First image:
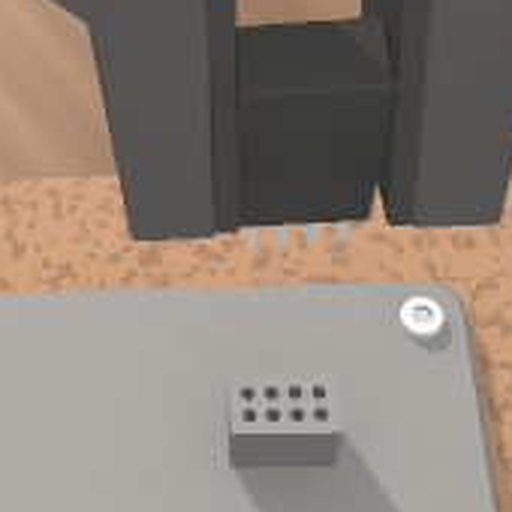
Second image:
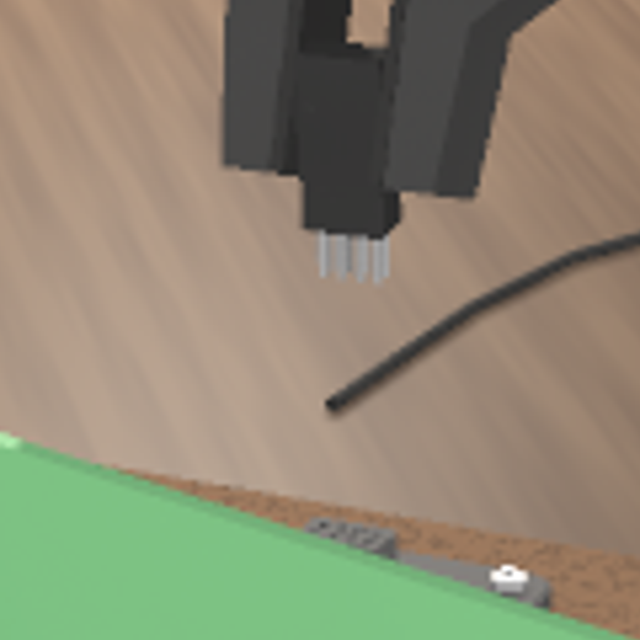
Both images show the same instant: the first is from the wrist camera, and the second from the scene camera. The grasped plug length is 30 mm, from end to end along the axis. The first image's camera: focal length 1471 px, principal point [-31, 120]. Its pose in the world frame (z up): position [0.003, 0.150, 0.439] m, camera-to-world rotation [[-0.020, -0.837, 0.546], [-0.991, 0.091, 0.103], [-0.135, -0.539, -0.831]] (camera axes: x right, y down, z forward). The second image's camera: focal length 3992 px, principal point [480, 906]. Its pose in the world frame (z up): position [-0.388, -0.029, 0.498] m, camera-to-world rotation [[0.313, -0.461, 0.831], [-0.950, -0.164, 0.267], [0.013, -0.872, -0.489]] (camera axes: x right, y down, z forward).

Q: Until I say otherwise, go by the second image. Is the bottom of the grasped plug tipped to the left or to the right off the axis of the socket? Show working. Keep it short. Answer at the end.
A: Bottom at [354, 276]
30 mm back along its center line: [344, 51]
If it were straight, that would be at [354, 46]
The difference has a component of 9.7 px to the left
At about 8.08 px/mm, that's 9.7 / 8.08 = 1.2 mm
Its upper end leans asin(1.2 / 30) = 2° that way, so its bottom points to the right
=> Right

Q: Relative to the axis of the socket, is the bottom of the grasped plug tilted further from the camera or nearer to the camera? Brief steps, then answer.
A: Bottom at [354, 276]
30 mm back along its center line: [344, 51]
If it were straight, that would be at [354, 46]
The difference has a component of 4.5 px nearer to the camera
At about 2.44 px/mm, that's 4.5 / 2.44 = 1.8 mm
Its upper end leans asin(1.8 / 30) = 3° that way, so its bottom points further from the camera
=> Further

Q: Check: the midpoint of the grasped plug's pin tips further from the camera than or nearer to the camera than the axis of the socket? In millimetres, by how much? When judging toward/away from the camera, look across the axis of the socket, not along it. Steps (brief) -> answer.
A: The second image: bottom at [354, 276], socket at [346, 532]
The first image: bottom at [295, 225], socket at [284, 403]
Let g be the gap along the axis, d the offset away from the second image's camera, and s the offset to the right in the second image
s ≈ 1.2 mm
In the second image it looks 32.6 mm out along the axis: 0.91 g + 0.41 d = 32.6
In the first image it looks 15.9 mm out along the axis: 0.38 g + 0.77 d + 0.51 s = 15.9
Solving: g = 34.6 mm, d = 2.8 mm
=> Further, 2.8 mm

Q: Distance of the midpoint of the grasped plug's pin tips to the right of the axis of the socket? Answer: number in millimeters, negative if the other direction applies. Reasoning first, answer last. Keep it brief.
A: Bottom at [354, 276], socket at [346, 532]
Gap along the axis ≈ 34.2 mm
Pushed straight in, it lands at [355, 522]
Its miss has a component of 8.8 px to the right
Scale that way ≈ 7.61 px/mm
Offset = 8.8 / 7.61 = 1.2 mm
=> 1.2
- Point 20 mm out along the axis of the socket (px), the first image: [293, 326]
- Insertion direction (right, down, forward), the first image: [0.14, 0.54, 0.83]
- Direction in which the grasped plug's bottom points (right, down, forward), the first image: [0.15, 0.48, 0.87]
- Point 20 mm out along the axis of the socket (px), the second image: [345, 389]
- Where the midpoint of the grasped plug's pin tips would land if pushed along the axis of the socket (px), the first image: [280, 374]
